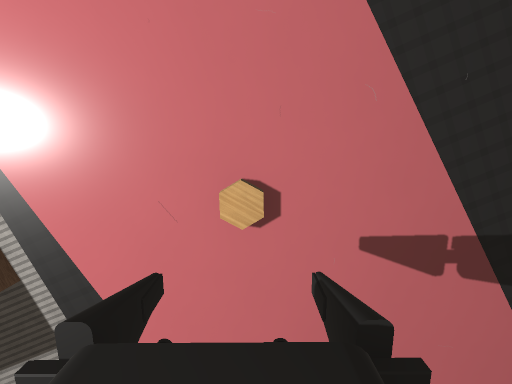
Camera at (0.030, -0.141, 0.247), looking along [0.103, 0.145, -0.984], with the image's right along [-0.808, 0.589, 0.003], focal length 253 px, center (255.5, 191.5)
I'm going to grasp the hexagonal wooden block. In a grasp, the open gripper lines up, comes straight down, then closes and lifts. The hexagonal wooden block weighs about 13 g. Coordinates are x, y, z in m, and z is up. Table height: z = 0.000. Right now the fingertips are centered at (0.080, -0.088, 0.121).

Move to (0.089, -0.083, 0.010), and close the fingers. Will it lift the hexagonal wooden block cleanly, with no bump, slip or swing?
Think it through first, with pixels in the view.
Open fingertips: (200, 231) and (282, 230)
Their height above the table: 0.010 m
Way in: clear.
The fingers overlap it by 0.004 m from their tips.
They meet a corner or a slope.
That's too steep for friction to hold.
Answer: No.
